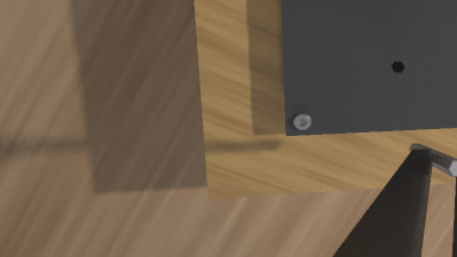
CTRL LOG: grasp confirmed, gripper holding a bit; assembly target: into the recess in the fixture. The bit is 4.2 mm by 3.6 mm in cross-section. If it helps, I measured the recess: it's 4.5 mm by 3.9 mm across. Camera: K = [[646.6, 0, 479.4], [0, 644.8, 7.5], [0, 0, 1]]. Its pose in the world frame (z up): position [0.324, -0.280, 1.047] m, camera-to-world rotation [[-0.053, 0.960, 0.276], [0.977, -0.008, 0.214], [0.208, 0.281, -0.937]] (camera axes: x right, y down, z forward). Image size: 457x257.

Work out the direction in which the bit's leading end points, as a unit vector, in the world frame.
[0.40, -0.06, -0.91]
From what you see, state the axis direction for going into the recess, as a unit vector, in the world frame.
[0.00, 0.00, -1.00]
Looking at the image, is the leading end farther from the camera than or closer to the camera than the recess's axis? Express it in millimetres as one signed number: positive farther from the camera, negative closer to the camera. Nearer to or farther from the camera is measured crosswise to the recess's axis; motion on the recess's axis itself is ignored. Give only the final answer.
18
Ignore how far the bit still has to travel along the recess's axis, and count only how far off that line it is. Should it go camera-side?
Yes.
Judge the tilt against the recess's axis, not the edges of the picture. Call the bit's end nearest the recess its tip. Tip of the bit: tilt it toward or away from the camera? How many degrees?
Toward, 22°
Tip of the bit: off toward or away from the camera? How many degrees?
Away, 22°
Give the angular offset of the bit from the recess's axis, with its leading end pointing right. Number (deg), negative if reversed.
-9
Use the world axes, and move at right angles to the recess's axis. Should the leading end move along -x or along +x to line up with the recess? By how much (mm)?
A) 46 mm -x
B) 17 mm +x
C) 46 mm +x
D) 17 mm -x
D
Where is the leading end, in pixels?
(415, 149)
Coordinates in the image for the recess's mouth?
(397, 67)
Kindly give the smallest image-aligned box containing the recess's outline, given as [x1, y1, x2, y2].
[391, 62, 403, 73]
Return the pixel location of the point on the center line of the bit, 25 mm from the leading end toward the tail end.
(431, 156)
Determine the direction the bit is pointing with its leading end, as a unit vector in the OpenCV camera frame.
[-0.27, 0.13, 0.95]
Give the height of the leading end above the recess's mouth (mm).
24
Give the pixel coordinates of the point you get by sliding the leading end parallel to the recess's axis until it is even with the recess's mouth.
(407, 114)
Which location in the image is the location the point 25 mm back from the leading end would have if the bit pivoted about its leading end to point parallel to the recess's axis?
(426, 194)
